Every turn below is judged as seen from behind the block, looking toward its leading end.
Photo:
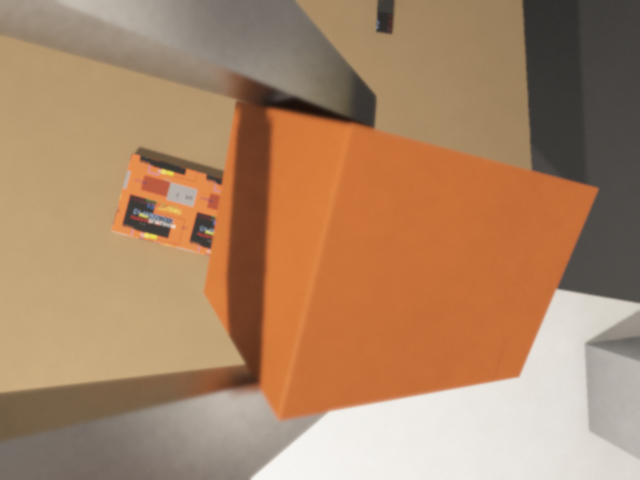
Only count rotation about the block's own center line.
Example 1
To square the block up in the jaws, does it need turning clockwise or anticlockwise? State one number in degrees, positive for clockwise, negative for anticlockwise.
-17
